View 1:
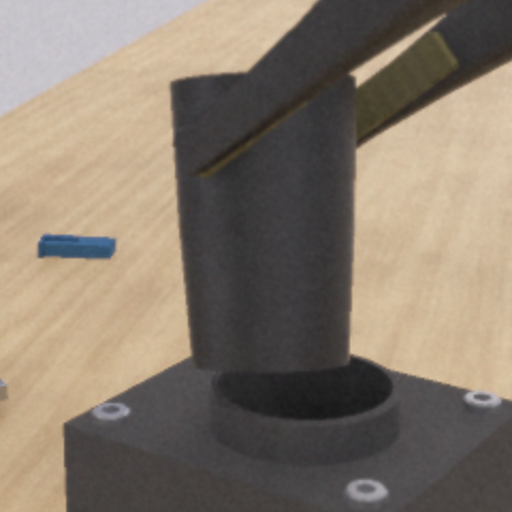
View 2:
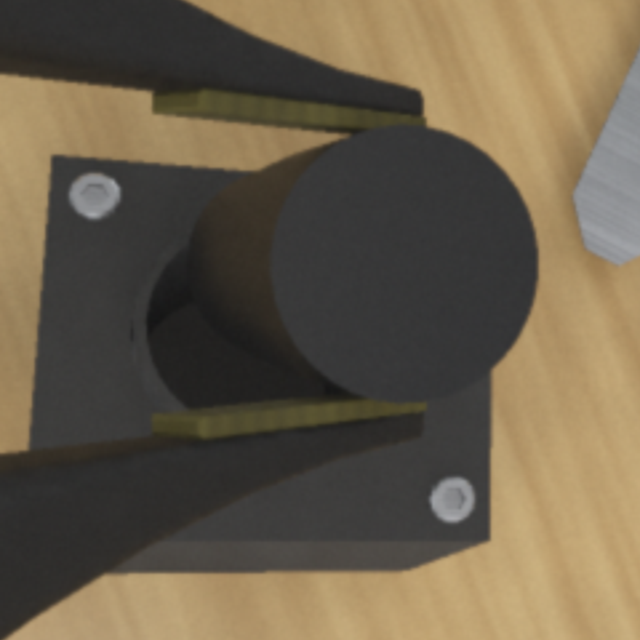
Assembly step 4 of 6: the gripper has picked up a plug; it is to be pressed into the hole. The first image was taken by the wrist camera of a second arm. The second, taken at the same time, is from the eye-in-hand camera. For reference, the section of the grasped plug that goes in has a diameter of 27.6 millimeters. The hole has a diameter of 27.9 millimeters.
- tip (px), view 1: [270, 363]
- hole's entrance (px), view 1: [305, 383]
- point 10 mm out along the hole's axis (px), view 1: [305, 324]
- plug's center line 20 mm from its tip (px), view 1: [266, 235]
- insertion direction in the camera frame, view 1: [0.01, 0.97, 0.25]
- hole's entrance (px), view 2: [262, 325]
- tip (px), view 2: [285, 263]
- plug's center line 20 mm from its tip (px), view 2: [336, 263]
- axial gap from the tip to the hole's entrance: 5.2 mm
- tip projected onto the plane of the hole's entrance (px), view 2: [280, 273]
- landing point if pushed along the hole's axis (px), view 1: [270, 395]
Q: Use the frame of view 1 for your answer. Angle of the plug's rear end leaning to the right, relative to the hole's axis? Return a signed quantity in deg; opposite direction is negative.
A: -2
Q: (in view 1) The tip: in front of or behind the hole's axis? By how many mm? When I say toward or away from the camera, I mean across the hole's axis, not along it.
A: in front, 4.9 mm
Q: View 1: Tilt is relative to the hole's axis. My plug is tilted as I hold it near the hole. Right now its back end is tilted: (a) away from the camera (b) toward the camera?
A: a
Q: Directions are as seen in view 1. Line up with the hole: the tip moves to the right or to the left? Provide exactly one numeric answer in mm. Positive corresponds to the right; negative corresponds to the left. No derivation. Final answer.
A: 5.5
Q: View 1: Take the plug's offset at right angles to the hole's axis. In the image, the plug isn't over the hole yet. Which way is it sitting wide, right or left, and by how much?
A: Left, 5.5 mm
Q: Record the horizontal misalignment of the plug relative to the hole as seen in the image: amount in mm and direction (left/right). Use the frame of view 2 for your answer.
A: 1.8 mm right
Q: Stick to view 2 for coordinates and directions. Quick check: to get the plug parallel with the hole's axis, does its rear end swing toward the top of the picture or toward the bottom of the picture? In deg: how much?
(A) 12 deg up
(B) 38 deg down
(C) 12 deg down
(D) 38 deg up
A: A
